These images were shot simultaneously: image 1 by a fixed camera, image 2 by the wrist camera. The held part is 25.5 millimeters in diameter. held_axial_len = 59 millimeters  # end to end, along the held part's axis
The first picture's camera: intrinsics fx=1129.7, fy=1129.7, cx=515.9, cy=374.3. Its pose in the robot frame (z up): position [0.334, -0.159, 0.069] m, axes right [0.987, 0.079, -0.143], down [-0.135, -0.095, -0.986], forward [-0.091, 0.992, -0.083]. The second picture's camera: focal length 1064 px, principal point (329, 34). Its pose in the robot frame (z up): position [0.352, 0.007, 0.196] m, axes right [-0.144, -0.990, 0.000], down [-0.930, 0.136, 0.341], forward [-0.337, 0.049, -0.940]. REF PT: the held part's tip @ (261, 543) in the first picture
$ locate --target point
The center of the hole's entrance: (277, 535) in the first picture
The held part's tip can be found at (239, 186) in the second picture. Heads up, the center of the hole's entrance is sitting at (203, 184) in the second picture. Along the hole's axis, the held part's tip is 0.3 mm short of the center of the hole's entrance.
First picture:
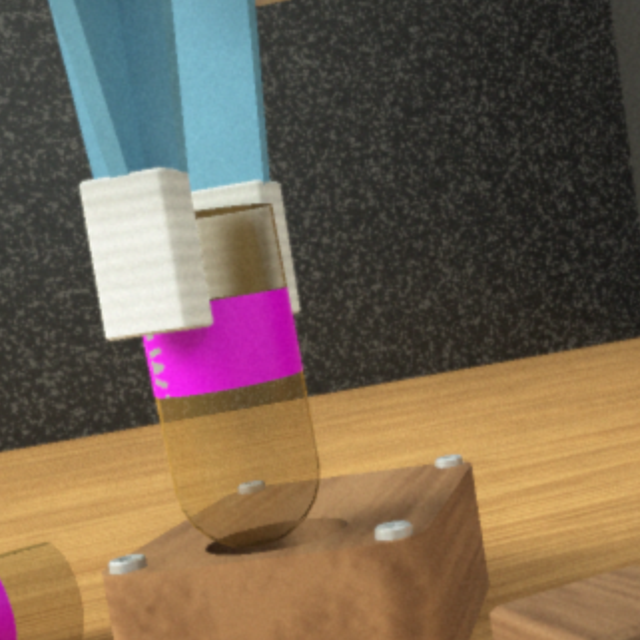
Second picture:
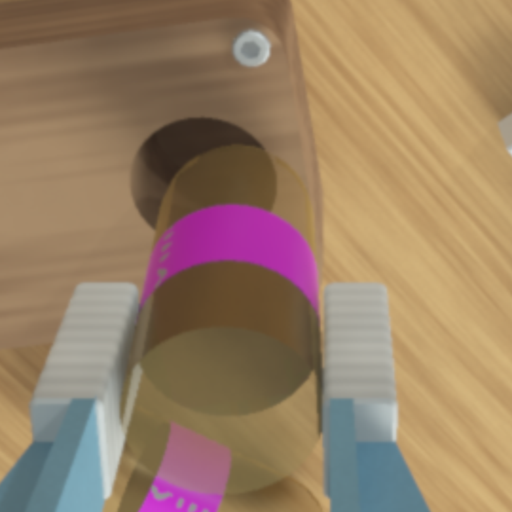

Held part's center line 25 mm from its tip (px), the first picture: (234, 406)
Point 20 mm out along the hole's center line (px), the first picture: (259, 428)
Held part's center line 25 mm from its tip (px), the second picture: (233, 263)
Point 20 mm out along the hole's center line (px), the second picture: (189, 244)
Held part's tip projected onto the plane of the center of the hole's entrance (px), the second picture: (239, 185)
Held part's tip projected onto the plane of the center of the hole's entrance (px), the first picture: (261, 544)

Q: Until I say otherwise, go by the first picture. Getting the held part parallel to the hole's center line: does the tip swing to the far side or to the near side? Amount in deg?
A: 2° to the near side

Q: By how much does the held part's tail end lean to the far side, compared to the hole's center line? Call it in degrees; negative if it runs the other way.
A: -2

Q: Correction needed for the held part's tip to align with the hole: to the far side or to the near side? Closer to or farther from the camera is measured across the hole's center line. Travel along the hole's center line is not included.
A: Far side

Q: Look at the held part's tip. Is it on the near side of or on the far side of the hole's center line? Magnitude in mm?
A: 6 mm to the near side

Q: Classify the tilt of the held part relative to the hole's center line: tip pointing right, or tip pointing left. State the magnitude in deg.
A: 1° right

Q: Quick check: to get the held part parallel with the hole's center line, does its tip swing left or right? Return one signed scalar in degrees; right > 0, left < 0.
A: -1
